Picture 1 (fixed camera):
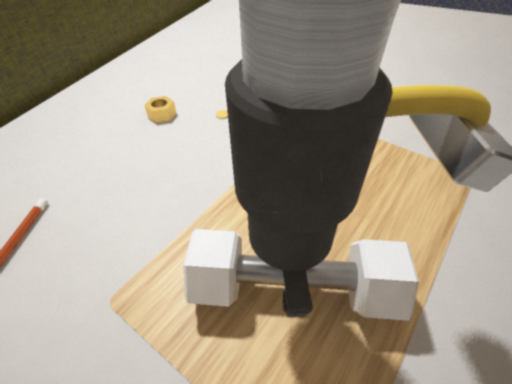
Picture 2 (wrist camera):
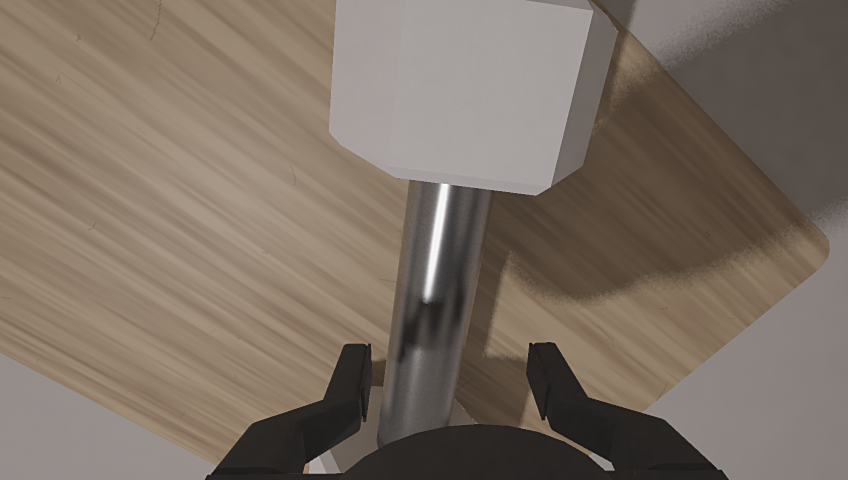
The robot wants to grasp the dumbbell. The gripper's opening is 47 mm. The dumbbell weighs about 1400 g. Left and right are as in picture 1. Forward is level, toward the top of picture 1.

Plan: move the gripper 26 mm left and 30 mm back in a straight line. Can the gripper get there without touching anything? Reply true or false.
false
